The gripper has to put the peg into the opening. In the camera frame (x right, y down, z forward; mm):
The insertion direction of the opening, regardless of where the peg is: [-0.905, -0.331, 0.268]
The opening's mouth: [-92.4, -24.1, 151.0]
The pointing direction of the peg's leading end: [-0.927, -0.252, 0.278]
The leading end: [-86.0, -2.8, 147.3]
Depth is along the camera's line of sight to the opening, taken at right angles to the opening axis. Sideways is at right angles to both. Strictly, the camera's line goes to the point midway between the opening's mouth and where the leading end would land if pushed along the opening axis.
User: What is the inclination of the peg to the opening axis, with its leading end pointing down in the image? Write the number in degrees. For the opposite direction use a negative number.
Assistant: 5
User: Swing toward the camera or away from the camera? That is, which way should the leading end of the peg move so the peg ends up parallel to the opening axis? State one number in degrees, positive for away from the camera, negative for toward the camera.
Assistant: -1
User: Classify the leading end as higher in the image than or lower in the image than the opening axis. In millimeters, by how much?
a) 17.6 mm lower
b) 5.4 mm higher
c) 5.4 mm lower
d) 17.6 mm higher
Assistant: a
